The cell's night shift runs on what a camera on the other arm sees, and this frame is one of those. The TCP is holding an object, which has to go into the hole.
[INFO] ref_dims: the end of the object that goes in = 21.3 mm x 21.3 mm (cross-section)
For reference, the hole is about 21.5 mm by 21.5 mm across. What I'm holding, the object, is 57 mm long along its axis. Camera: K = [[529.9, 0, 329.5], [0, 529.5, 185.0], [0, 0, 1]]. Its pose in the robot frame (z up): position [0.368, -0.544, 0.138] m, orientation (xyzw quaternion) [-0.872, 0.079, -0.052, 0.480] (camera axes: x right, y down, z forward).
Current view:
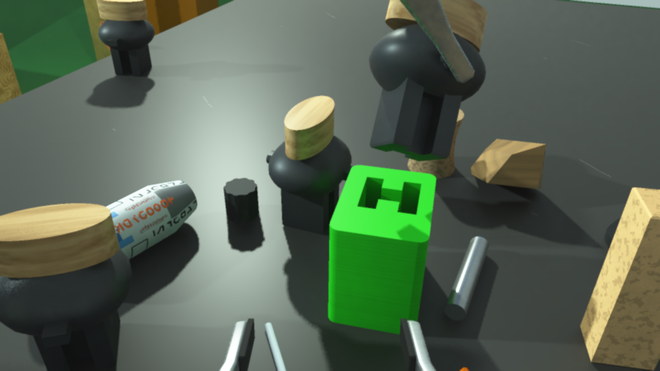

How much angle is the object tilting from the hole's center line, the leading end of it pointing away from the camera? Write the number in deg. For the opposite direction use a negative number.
-38

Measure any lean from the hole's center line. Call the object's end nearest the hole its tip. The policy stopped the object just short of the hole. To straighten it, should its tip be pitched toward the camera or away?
Its tip should be pitched away from the camera.

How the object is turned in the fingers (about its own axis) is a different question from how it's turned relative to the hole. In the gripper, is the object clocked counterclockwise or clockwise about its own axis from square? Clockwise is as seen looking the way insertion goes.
clockwise

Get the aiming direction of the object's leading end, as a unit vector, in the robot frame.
[-0.32, -0.53, -0.78]

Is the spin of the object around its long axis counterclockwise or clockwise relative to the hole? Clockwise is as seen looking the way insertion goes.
counterclockwise
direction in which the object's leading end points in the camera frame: [-0.23, 0.97, -0.08]

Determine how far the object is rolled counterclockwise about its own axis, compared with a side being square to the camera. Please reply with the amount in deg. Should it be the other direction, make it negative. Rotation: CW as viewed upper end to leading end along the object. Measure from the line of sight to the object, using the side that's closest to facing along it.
24
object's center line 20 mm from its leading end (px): (419, 98)
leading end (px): (407, 152)

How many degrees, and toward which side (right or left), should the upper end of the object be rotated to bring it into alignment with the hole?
7° to the left

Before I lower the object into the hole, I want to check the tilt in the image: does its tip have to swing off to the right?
Yes
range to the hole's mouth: 20.1 cm

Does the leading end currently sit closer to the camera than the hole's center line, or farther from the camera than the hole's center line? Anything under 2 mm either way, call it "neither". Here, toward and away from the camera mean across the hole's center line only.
neither

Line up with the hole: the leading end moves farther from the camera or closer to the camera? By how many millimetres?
1.3 mm farther
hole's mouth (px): (390, 194)

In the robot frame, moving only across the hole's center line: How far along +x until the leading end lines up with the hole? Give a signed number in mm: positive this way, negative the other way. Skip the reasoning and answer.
-3.9

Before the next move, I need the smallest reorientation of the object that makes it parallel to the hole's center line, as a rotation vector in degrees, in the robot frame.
[33, -20, 0]
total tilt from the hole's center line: 38°
